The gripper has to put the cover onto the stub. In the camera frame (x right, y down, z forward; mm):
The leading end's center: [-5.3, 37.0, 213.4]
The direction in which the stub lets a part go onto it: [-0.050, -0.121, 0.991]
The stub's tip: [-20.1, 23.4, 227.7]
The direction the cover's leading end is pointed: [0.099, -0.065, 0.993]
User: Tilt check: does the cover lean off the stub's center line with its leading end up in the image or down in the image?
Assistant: Down

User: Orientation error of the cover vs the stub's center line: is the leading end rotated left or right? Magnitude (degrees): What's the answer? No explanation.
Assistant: Right, 9 degrees

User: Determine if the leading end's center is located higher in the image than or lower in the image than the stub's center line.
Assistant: Lower

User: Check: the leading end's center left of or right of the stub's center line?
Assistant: Right
